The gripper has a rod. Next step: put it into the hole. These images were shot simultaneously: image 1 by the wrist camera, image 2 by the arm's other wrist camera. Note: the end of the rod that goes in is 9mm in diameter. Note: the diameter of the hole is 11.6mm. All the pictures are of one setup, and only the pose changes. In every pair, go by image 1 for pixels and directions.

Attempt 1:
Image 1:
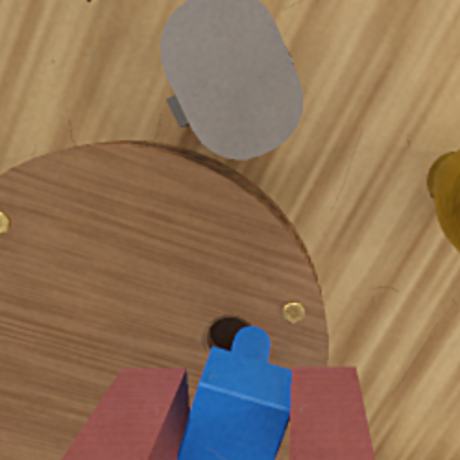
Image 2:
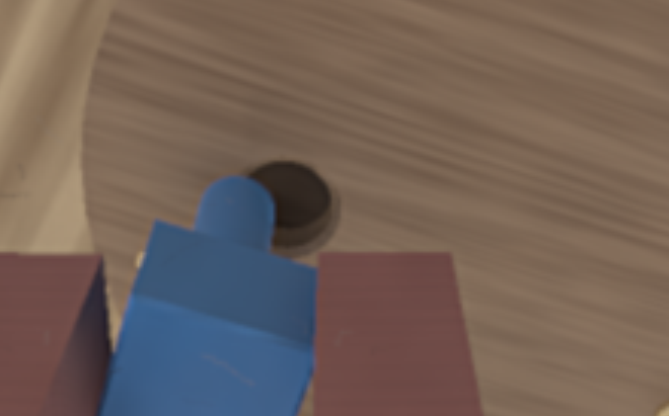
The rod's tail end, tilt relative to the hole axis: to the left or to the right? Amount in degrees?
1° left

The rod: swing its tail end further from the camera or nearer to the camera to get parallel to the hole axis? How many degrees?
1° nearer

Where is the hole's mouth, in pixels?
(229, 340)

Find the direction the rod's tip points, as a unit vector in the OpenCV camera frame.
[-0.01, -0.35, 0.94]

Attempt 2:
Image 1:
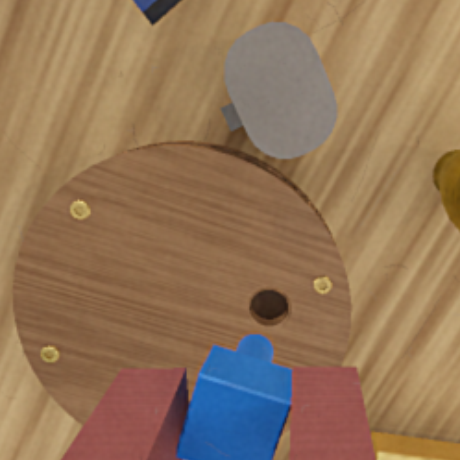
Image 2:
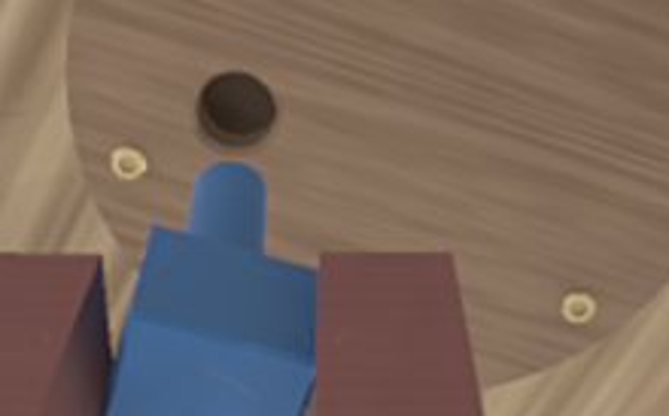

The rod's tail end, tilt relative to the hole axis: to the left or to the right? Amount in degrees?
4° left

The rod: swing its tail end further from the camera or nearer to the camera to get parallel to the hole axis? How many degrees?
5° further

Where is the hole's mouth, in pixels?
(269, 309)

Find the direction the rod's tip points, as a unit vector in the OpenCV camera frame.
[0.01, -0.27, 0.96]

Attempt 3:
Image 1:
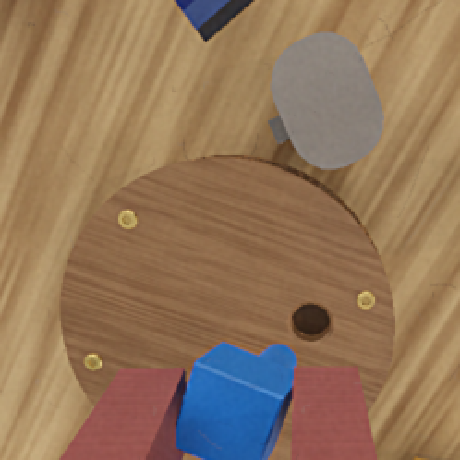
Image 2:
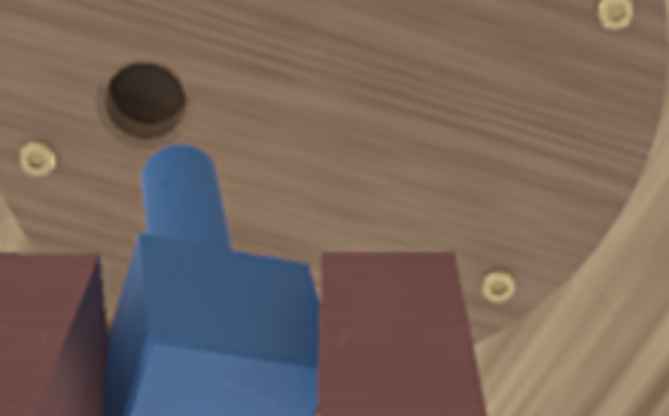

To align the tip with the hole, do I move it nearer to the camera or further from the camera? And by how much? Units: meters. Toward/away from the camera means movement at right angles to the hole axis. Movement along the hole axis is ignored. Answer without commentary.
0.0022 m nearer

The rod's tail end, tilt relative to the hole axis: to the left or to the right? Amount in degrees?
9° left

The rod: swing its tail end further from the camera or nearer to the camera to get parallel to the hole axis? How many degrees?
6° further

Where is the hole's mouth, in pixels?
(310, 324)

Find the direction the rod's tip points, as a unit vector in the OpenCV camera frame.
[0.18, -0.18, 0.97]

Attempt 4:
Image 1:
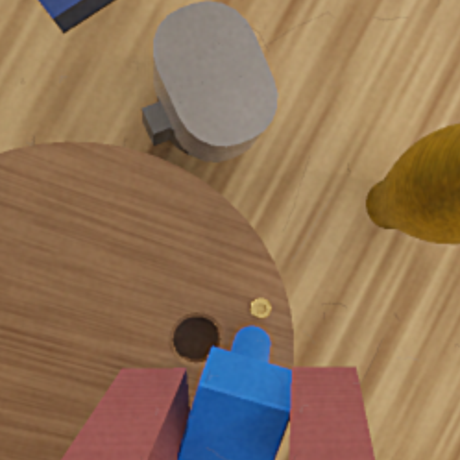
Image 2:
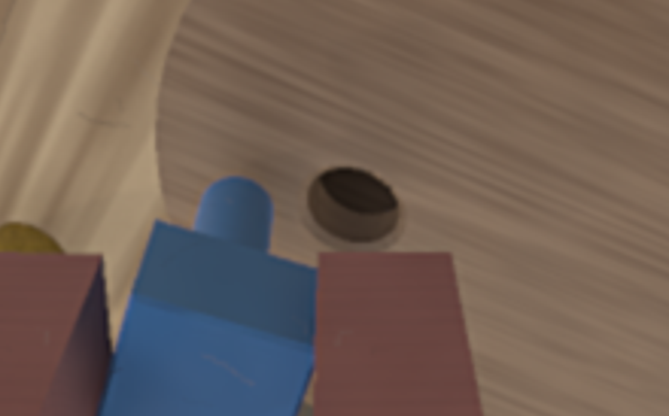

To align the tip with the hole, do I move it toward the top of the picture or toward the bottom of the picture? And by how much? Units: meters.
0.0004 m up

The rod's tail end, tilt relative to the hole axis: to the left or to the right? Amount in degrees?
14° left

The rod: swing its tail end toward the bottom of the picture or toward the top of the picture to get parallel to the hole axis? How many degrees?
16° up

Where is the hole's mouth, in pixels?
(197, 340)

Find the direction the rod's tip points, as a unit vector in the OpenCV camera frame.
[-0.01, -0.35, 0.94]

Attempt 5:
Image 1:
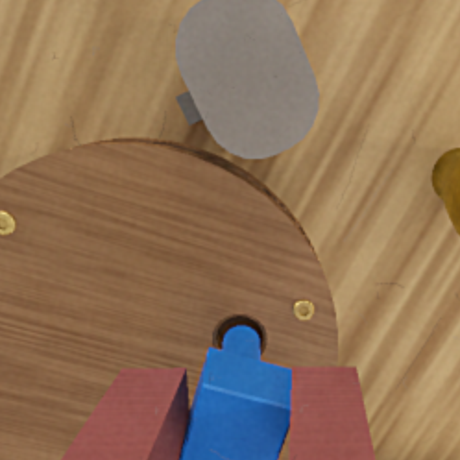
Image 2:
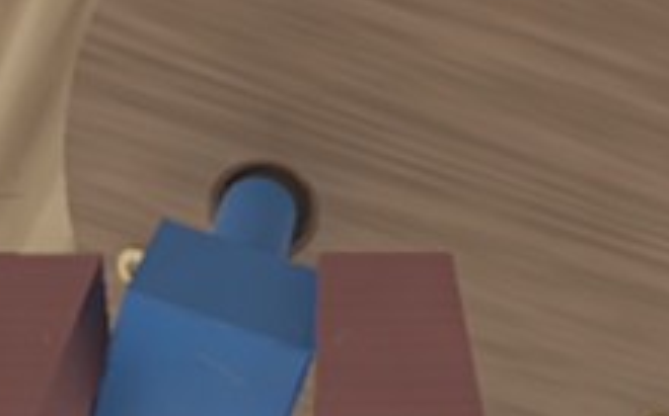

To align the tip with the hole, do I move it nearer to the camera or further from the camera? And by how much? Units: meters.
0.0004 m nearer

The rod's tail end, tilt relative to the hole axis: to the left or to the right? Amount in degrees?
0°

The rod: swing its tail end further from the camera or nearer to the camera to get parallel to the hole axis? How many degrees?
0°

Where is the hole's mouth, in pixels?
(239, 339)

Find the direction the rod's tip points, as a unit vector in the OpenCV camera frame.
[-0.09, -0.35, 0.93]

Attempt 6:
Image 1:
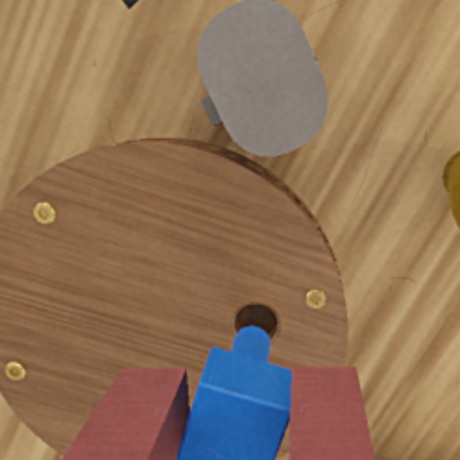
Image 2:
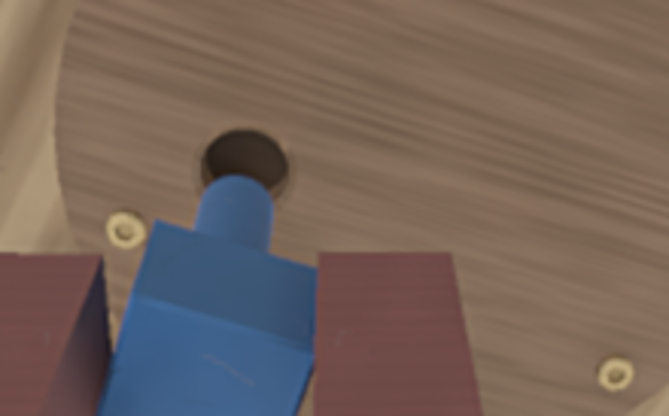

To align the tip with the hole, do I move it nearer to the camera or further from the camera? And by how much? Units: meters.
0.0000 m

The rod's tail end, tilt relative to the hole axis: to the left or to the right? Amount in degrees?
0°

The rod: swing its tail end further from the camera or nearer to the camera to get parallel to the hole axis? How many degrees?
0°

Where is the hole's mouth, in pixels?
(255, 325)

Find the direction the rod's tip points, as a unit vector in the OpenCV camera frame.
[-0.01, -0.35, 0.94]
